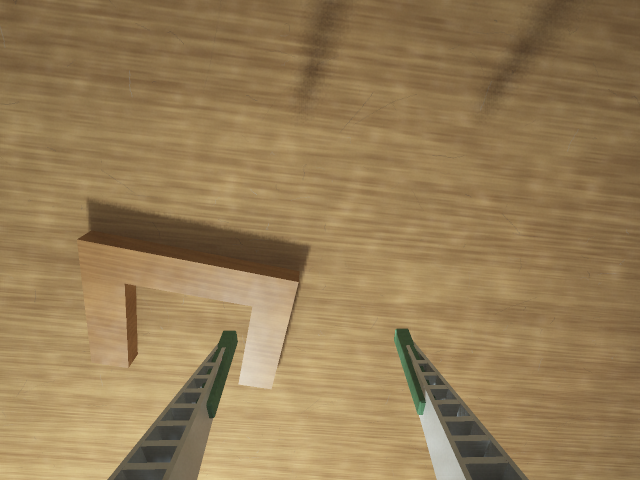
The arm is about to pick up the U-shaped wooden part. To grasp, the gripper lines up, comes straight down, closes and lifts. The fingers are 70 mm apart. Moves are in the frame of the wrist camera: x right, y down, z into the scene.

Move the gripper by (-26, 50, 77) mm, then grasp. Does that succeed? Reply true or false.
true
